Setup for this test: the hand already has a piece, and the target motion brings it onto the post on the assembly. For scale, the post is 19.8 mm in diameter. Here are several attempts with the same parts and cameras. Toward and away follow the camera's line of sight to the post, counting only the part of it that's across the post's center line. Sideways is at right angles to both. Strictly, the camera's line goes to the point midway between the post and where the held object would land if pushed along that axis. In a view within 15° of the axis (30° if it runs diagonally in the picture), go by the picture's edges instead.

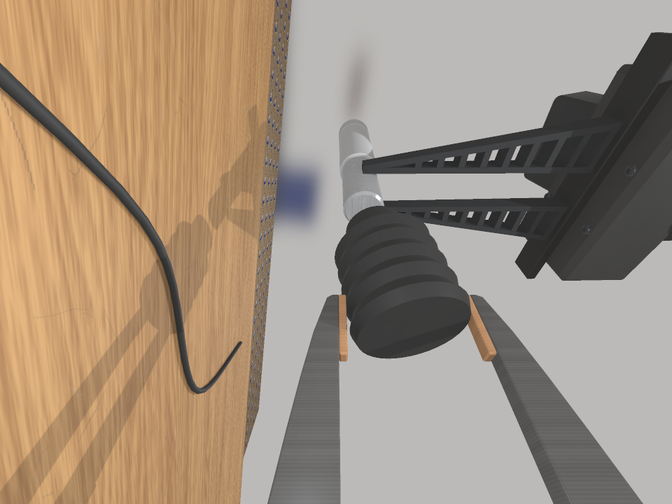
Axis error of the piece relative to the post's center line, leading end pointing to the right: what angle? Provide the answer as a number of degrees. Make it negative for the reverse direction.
-8
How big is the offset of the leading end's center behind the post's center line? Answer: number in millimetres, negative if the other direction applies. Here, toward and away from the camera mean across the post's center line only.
0.7
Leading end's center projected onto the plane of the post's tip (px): [370, 210]

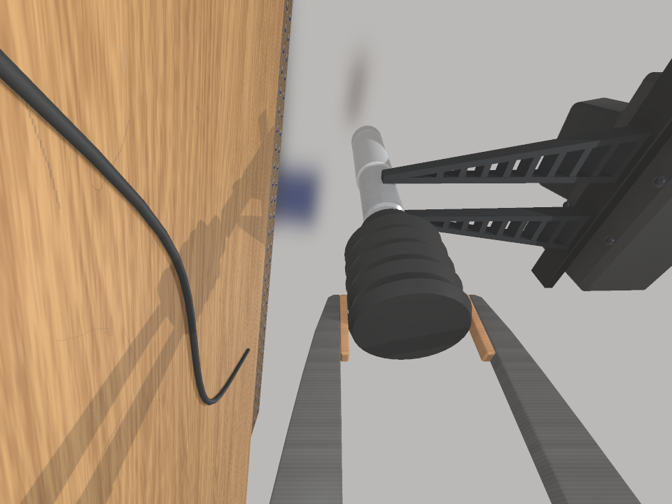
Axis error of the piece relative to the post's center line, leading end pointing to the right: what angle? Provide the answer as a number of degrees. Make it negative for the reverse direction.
0
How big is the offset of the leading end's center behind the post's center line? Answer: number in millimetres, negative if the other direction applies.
0.0
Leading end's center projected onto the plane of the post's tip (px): [385, 221]

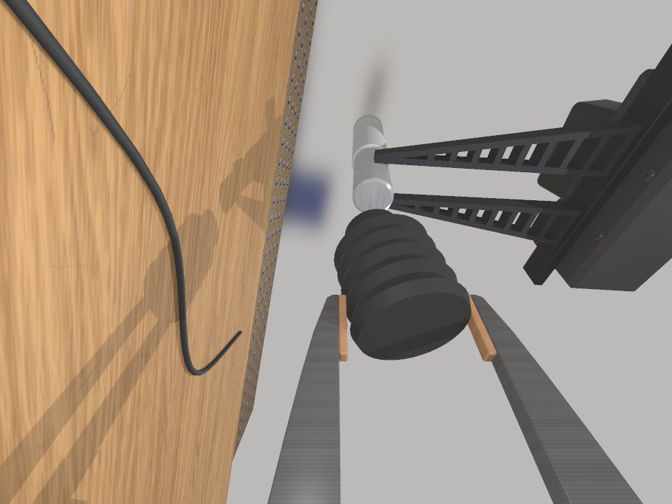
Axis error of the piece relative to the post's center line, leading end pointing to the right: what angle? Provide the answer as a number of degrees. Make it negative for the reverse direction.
-13
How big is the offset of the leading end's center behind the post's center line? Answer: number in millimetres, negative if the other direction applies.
6.6
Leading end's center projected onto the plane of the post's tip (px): [370, 210]

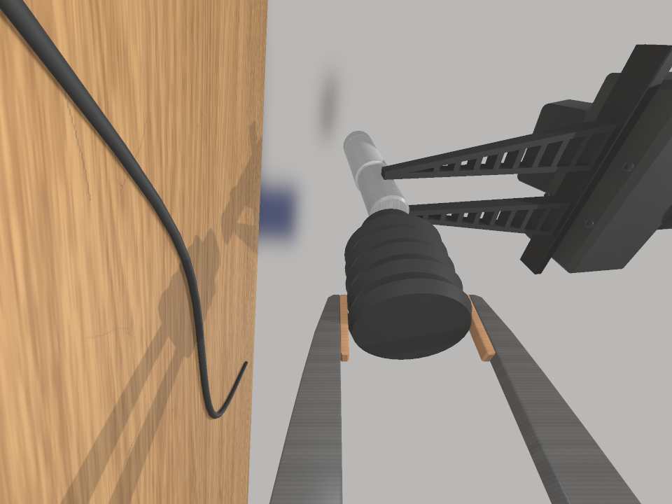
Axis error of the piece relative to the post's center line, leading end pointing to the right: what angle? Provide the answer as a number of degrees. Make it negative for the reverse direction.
6
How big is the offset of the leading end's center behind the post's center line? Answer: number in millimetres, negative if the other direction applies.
-2.1
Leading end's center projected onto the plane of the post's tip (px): [380, 215]

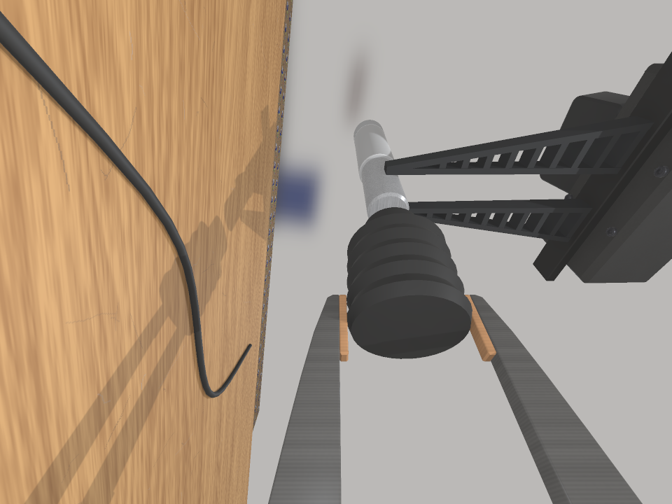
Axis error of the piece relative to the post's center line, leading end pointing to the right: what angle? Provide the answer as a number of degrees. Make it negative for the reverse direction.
3
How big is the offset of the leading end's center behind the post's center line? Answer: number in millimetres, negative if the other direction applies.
1.9
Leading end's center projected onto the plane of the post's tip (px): [387, 215]

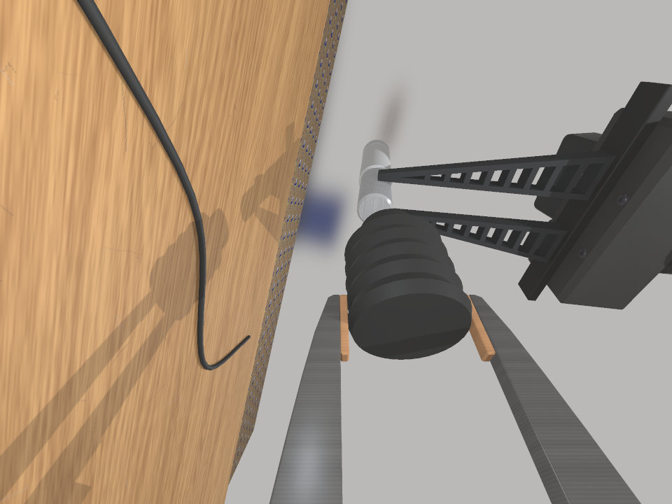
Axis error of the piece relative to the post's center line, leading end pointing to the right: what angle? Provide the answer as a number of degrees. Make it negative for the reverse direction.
-7
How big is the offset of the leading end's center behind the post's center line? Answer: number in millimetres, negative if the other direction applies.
-4.8
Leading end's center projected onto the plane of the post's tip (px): [386, 202]

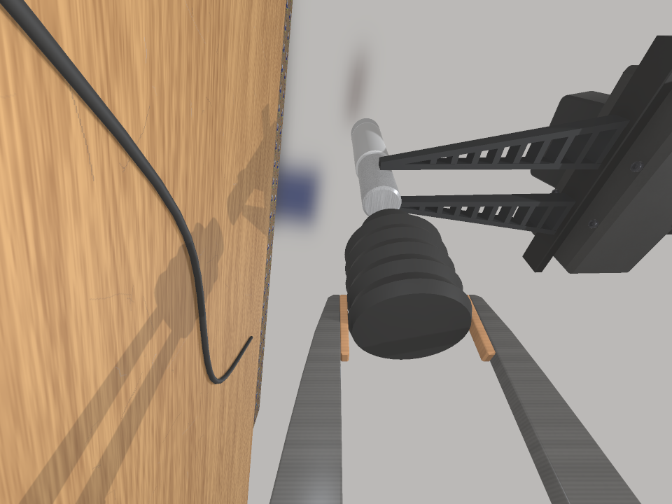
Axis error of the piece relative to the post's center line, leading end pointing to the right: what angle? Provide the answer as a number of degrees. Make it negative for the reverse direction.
0
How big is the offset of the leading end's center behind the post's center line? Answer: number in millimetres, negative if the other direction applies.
0.7
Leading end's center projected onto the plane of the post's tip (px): [381, 206]

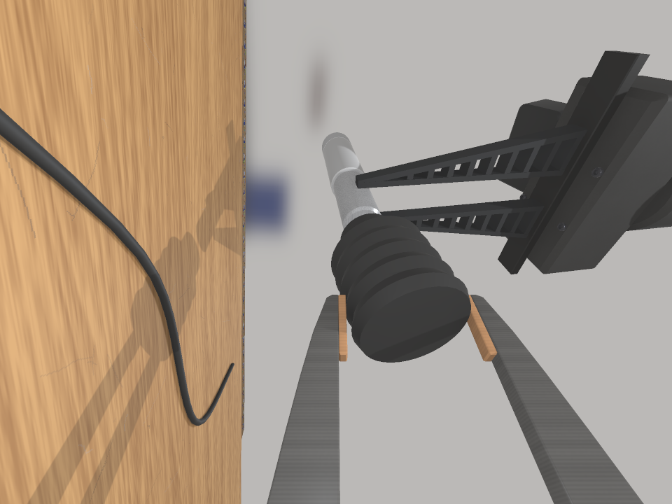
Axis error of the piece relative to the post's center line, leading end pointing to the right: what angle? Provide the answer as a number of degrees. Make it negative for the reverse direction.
-6
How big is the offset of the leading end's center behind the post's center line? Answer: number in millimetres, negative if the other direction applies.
-2.2
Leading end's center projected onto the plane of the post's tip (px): [361, 221]
